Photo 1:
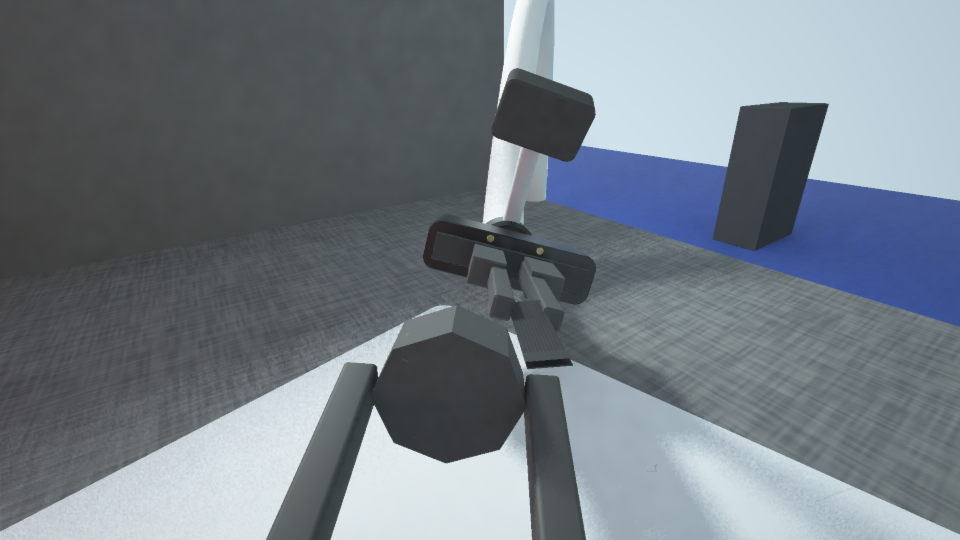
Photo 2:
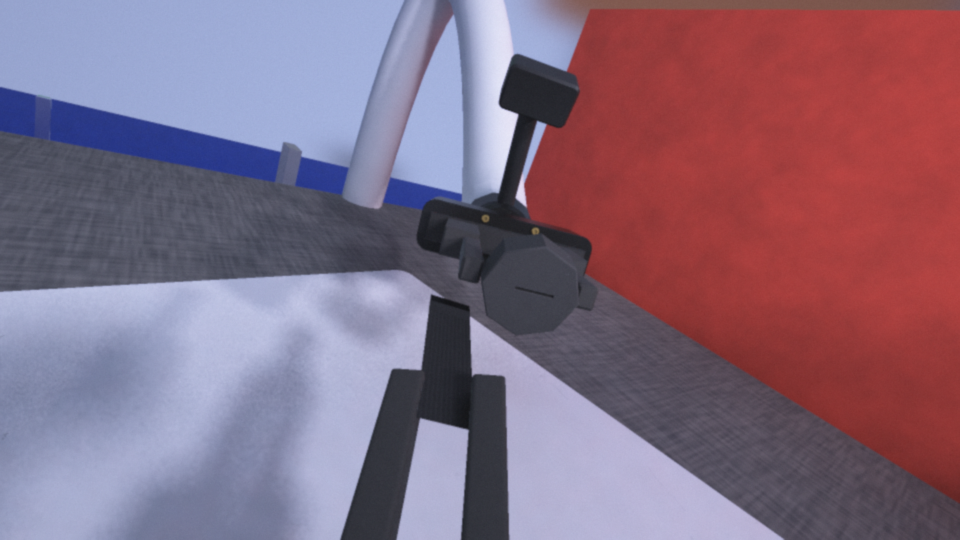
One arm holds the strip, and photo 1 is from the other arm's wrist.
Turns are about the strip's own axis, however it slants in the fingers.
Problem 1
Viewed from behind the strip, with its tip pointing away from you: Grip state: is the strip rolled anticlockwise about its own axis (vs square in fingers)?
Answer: no
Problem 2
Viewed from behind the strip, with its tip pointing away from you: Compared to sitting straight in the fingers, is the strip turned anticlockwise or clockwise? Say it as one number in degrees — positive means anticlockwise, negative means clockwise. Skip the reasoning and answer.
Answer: -18
